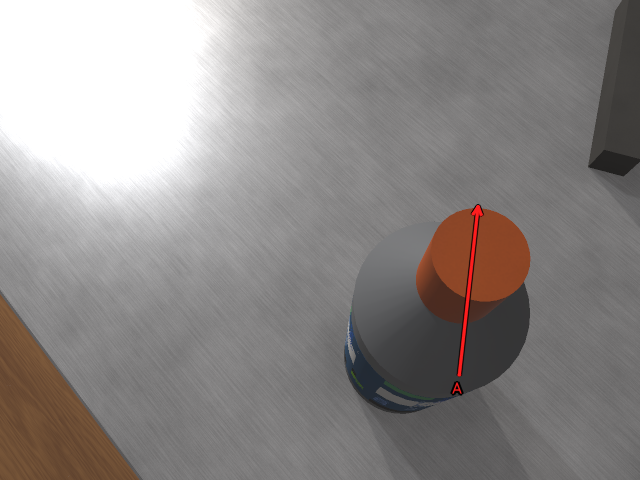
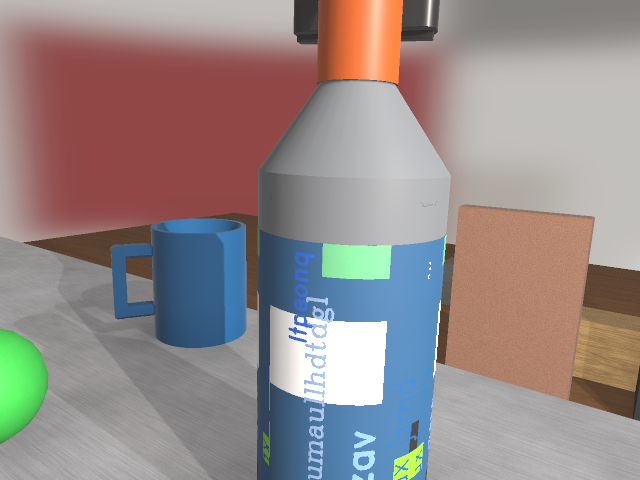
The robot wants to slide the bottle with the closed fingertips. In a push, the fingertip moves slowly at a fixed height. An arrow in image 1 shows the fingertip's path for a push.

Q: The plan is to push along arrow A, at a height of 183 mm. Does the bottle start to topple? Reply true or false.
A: true

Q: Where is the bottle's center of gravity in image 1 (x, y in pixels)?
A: [418, 331]
